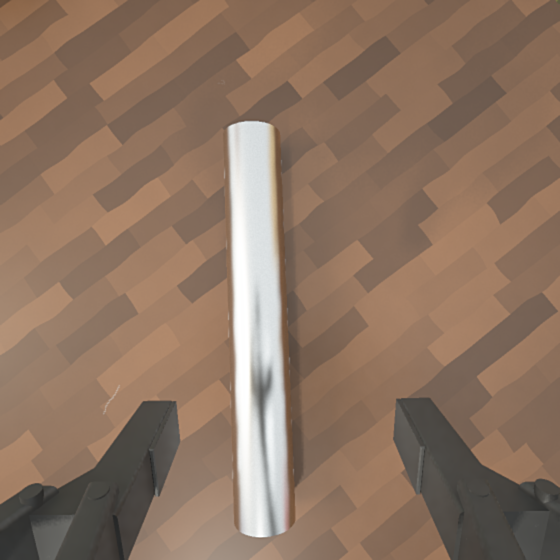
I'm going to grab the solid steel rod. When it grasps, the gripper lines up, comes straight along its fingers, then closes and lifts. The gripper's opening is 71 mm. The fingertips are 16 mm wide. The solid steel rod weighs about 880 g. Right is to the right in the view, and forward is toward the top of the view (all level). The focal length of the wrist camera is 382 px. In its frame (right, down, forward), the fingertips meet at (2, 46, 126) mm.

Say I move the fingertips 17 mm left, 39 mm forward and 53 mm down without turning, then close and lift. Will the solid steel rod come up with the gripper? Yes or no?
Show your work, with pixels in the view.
Open fingertips: (174, 304) and (323, 302)
Their height above the table: 15 mm
Way in: clear.
The fingers overlap it by 17 mm from their tips.
Width at the pads: 28 mm
Once gripped, the pads press on it head-on.
Weight: about 880 g
Center of mass: (258, 319)
The pads can hold that.
Answer: Yes
